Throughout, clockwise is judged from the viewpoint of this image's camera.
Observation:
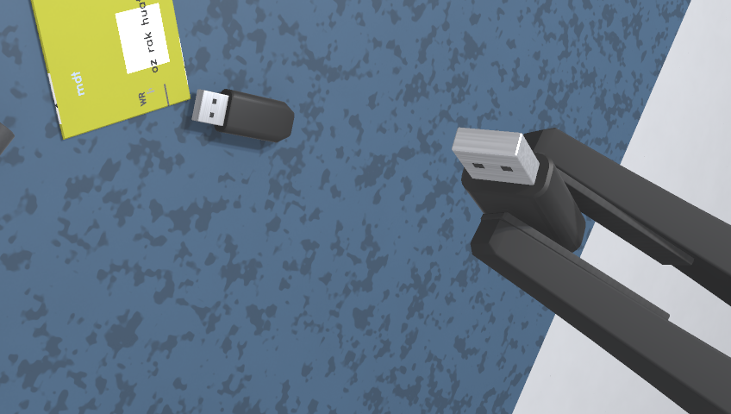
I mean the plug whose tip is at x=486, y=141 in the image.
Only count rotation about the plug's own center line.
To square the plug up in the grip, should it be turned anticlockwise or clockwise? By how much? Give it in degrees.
11° clockwise
